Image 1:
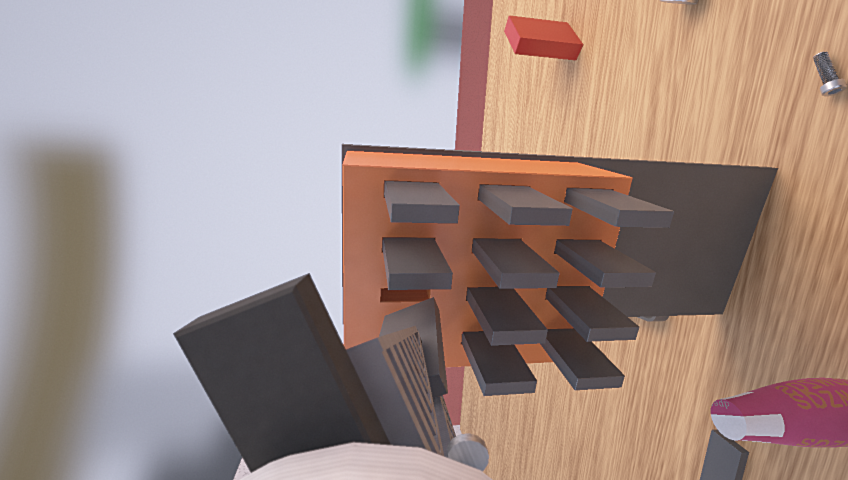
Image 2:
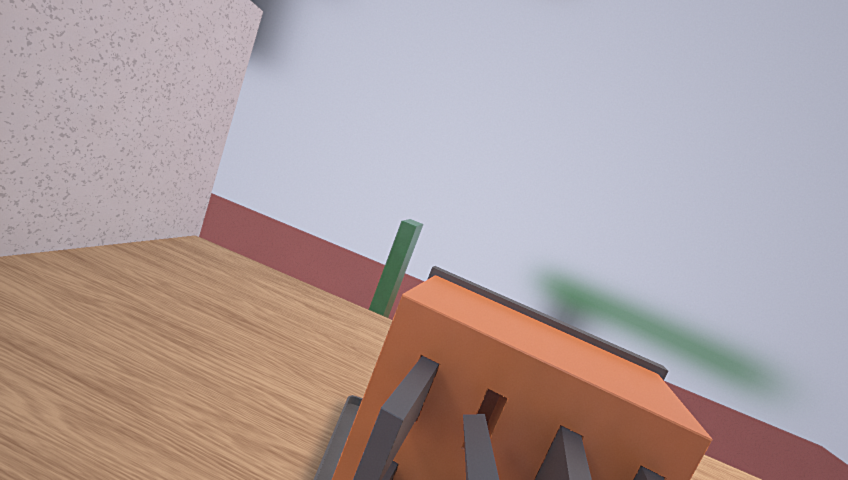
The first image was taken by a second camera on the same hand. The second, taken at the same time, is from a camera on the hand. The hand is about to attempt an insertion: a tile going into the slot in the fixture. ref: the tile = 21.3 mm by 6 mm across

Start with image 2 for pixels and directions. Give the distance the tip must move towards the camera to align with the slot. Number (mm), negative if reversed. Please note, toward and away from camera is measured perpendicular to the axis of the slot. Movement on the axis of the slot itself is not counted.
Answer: 0.8
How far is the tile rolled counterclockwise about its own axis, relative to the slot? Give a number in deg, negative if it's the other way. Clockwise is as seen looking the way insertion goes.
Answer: 25
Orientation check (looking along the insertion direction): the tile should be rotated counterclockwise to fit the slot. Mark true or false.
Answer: False
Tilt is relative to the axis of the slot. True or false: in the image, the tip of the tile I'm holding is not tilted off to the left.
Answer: False
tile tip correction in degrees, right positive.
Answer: 10
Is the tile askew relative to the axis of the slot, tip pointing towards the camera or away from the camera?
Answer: Away
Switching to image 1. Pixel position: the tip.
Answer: (412, 312)
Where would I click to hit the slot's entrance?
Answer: (406, 294)
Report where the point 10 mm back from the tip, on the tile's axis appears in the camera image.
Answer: (411, 322)
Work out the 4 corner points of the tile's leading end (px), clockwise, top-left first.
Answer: (384, 315), (433, 296), (439, 310), (390, 328)
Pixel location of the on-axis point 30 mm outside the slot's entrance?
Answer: (414, 334)
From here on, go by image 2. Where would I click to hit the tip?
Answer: (475, 453)
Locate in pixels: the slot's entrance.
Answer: (484, 423)
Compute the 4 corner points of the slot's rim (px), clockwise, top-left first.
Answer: (487, 389), (507, 399), (481, 458), (462, 447)
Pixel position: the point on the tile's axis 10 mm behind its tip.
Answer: (478, 474)
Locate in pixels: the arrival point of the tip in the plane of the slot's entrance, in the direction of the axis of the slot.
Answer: (482, 425)
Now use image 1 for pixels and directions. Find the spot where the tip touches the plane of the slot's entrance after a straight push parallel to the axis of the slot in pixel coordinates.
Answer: (408, 295)
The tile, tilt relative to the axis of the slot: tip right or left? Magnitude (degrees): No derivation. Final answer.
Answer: 7° right
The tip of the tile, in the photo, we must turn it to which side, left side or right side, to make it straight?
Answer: left
